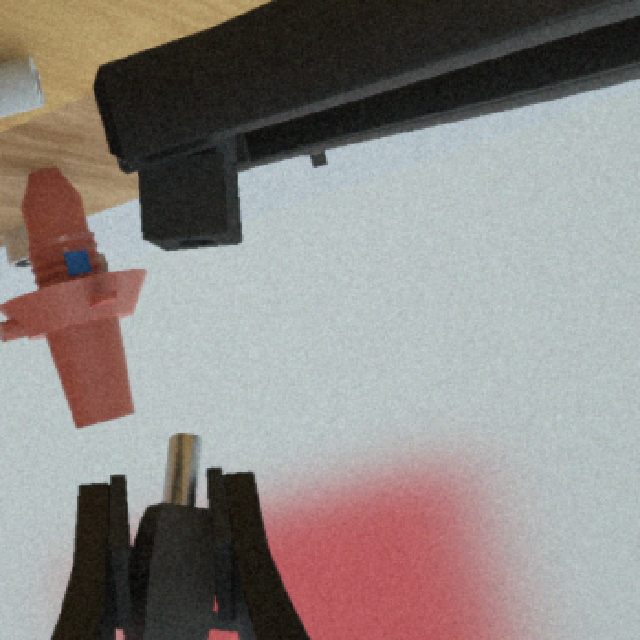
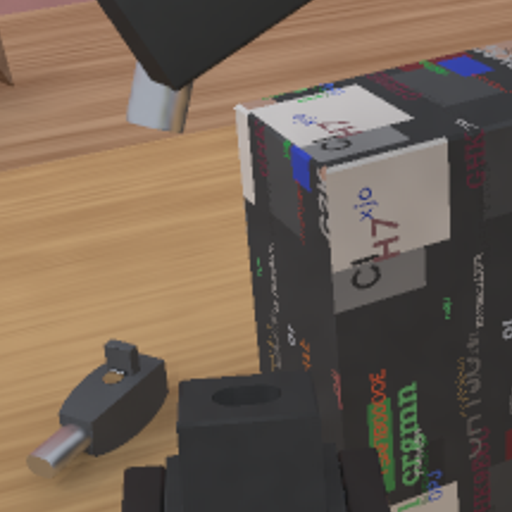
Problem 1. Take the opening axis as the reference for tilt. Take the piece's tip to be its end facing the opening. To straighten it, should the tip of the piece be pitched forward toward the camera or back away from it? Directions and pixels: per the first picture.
The tip should be pitched forward toward the camera.

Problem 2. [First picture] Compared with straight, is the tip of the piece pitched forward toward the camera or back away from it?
The tip is pitched back away from the camera.

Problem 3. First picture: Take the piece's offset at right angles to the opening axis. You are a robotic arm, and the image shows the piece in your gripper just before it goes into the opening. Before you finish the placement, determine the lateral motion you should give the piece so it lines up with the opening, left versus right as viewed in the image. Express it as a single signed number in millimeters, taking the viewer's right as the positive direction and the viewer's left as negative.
+3 mm

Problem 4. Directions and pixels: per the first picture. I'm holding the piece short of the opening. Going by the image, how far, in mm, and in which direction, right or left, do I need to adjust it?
3 mm, right

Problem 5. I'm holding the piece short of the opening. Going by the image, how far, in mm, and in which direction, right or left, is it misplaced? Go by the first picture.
3 mm, left

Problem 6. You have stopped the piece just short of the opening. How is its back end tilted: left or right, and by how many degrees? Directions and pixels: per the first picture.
Left, 9.7°

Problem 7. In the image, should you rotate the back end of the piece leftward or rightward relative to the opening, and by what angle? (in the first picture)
Rightward, 9.7°

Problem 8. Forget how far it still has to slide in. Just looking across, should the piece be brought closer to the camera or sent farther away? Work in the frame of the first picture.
closer
